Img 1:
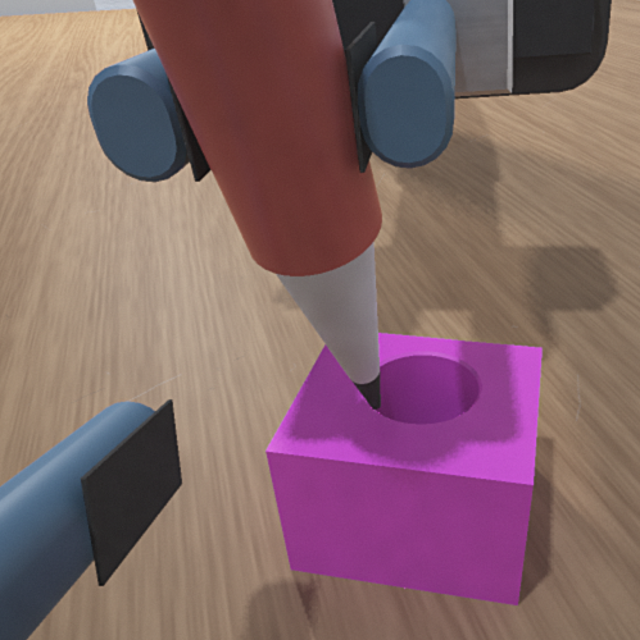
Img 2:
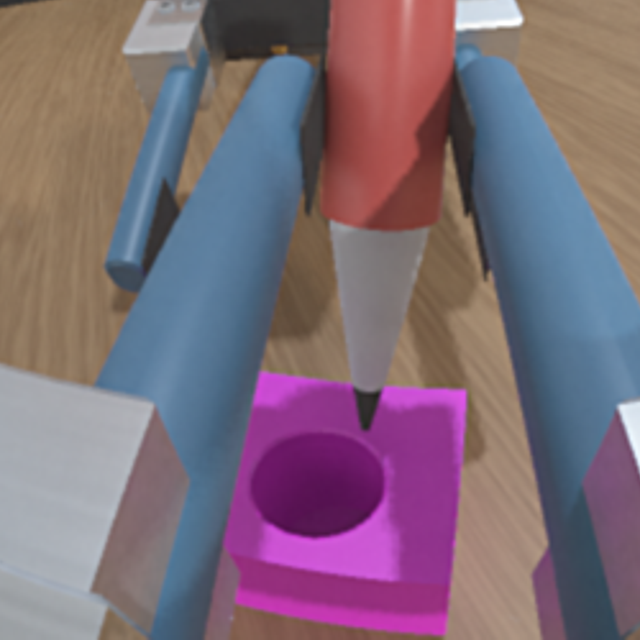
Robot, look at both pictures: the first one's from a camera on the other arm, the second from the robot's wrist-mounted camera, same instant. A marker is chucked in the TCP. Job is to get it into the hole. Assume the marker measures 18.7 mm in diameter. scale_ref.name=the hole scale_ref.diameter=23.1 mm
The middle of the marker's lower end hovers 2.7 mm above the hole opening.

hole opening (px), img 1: (421, 384)
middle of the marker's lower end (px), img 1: (376, 405)
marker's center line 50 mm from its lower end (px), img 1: (299, 183)
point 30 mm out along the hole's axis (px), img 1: (419, 248)
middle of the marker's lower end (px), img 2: (365, 428)
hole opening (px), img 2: (316, 480)
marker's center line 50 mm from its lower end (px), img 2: (383, 165)
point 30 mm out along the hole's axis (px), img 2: (289, 376)
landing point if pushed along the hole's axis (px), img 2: (366, 436)
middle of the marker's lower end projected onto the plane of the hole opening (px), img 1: (376, 416)
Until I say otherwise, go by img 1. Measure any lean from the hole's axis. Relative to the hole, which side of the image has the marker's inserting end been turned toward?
Right
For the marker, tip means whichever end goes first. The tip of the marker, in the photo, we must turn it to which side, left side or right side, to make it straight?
left
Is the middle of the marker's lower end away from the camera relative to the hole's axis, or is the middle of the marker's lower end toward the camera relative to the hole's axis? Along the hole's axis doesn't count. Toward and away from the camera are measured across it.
toward
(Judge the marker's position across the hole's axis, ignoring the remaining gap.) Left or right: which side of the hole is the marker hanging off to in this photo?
left
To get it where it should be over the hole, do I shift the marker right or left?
right
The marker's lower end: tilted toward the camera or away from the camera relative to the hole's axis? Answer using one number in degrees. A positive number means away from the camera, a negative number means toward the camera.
+16
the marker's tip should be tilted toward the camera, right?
yes
